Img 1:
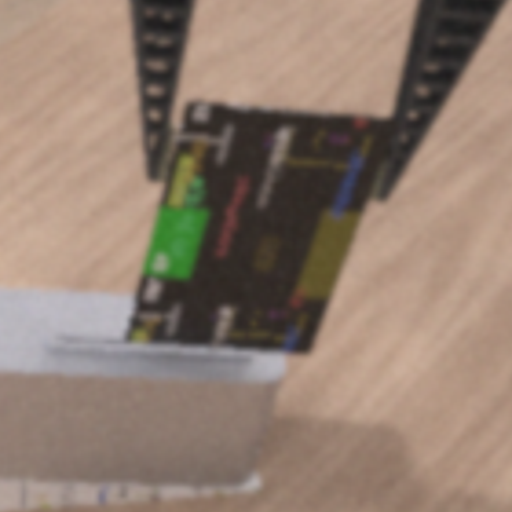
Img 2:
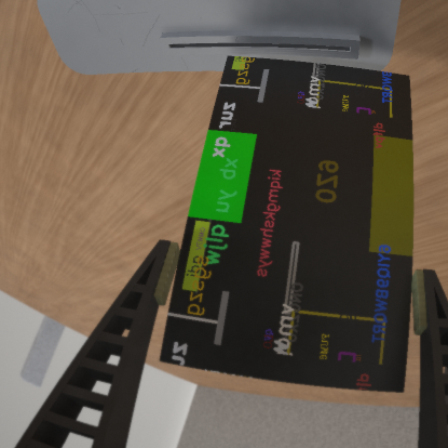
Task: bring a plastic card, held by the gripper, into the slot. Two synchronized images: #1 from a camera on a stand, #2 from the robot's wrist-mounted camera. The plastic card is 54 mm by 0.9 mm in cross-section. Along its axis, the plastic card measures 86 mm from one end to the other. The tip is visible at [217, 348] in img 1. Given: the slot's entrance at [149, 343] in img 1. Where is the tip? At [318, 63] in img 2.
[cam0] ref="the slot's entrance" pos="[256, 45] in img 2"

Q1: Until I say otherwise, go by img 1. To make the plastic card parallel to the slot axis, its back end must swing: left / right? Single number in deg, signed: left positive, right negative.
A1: 2
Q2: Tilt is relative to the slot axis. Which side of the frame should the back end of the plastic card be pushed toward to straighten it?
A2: Left
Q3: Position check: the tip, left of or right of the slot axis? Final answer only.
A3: Right
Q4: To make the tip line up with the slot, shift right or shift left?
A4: Left
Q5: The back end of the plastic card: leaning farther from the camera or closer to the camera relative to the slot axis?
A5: Closer
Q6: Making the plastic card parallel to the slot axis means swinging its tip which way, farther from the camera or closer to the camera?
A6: Closer
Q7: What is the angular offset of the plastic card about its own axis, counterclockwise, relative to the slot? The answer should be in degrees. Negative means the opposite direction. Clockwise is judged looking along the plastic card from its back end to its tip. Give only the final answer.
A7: -3
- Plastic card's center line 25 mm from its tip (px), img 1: [237, 285]
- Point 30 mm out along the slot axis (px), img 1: [170, 253]
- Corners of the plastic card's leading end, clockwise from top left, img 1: [127, 340], [305, 353], [305, 355], [127, 343]
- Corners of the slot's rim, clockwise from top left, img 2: [171, 44], [346, 47], [346, 51], [172, 48]
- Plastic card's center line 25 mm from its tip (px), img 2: [311, 134]
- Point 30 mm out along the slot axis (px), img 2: [238, 115]
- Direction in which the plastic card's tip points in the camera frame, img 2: [0.13, -0.92, 0.38]
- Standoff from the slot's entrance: 2.5 mm
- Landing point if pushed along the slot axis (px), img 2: [319, 58]
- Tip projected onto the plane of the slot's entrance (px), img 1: [215, 355]
